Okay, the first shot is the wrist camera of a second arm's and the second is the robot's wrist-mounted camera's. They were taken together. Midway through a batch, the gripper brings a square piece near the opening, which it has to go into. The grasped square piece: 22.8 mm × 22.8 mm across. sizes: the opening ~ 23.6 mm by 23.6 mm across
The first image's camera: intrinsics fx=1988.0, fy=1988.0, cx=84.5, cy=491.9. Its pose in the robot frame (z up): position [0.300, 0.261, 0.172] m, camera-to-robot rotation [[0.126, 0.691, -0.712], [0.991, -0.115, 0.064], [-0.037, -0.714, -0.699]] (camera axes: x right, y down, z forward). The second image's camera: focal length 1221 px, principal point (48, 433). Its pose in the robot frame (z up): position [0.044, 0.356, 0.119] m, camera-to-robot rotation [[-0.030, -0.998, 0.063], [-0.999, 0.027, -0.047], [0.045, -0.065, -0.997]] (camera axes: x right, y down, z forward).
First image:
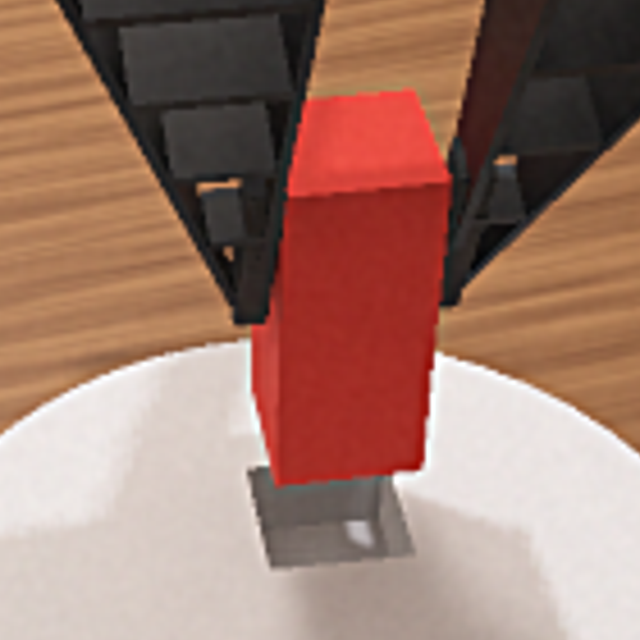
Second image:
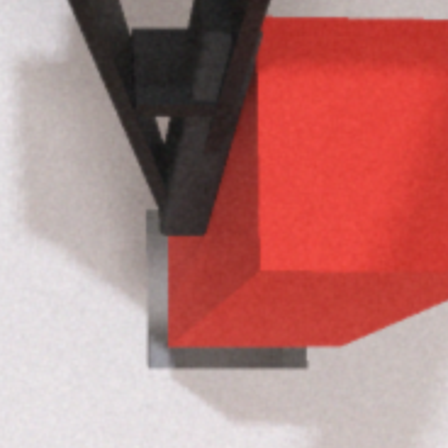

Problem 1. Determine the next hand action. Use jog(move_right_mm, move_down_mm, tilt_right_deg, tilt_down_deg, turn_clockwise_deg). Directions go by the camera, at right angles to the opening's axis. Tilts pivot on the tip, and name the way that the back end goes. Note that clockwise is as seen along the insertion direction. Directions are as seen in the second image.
jog(0.0, 0.3, 0, -1, 0)
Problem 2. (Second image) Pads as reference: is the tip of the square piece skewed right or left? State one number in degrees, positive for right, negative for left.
-1
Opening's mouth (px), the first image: (329, 510)
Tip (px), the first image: (335, 429)
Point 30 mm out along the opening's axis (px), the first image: (338, 371)
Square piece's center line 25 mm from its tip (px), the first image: (341, 303)
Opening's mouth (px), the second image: (226, 289)
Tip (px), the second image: (253, 261)
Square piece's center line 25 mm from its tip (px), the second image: (302, 218)
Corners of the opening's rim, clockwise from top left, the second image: (146, 209), (304, 210), (307, 368), (147, 368)
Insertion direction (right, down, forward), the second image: [-0.04, 0.06, 1.00]
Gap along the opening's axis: 18.3 mm
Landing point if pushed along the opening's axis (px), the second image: (226, 287)
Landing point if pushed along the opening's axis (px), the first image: (329, 512)
